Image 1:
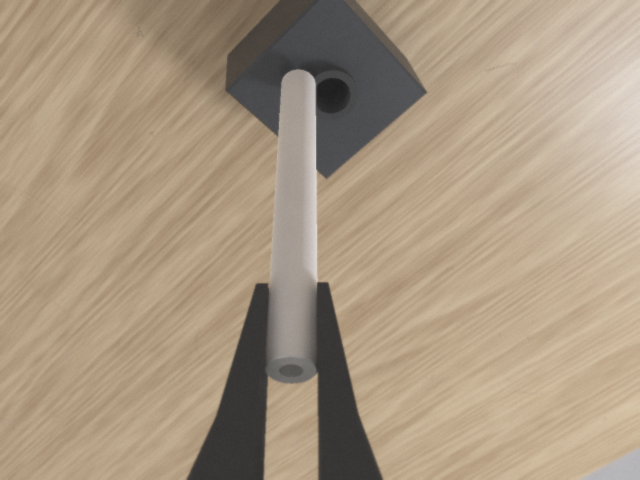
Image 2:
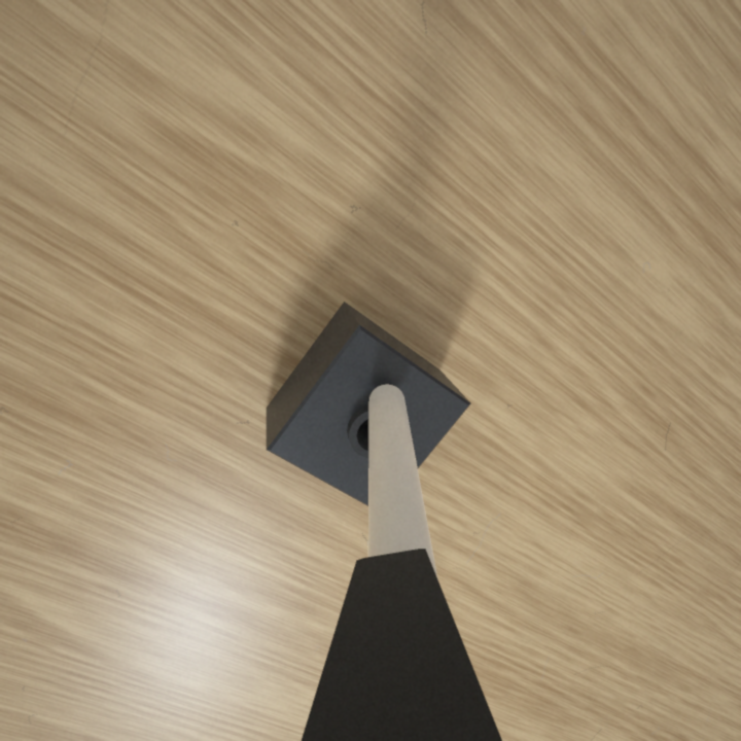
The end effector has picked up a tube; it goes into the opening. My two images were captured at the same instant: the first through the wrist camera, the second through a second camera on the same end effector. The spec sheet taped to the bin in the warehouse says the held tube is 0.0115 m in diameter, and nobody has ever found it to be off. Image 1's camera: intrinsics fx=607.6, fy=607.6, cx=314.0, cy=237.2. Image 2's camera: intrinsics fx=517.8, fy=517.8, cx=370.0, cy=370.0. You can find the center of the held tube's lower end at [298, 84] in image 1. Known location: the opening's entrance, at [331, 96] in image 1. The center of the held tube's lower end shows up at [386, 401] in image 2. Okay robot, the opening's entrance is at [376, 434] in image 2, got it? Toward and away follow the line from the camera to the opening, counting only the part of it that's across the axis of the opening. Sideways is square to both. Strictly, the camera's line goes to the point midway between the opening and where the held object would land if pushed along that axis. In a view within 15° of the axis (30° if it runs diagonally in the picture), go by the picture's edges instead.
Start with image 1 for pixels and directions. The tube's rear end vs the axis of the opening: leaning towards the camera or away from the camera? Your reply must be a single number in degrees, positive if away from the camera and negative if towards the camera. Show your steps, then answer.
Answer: If it were straight, the tube would be seen about 23° from end-on
It's seen about 32° from end-on
Its rear end leans 32 - 23 = 9° away from the camera, so its leading end points towards the camera
Answer: 9

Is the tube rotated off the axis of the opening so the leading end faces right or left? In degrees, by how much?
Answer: 7 deg right

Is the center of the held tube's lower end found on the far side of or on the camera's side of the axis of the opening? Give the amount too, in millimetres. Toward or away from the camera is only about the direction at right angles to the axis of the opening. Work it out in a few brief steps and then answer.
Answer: Image 1: leading end at [298, 84], opening at [331, 96]
Image 2: leading end at [386, 401], opening at [376, 434]
Let g be the gap along the axis, d the offset away from image 1's camera, and s the offset to the right in image 1
s ≈ -10.2 mm
In image 1 it looks -6.8 mm out along the axis: 0.41 g + 0.91 d + 0.05 s = -6.8
In image 2 it looks -8.3 mm out along the axis: 0.49 g + 0.87 s = -8.3
Solving: g = 1.2 mm, d = -7.4 mm
Answer: 7.4 mm to the camera's side
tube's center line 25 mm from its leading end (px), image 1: [297, 129]
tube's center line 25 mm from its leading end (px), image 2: [389, 432]
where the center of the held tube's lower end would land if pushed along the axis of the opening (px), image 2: [386, 399]
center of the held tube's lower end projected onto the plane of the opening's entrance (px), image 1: [298, 83]

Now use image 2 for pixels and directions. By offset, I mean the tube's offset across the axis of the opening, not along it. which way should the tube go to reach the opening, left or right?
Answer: left

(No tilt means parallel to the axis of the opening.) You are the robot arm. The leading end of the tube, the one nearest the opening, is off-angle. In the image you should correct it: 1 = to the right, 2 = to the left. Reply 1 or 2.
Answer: 2
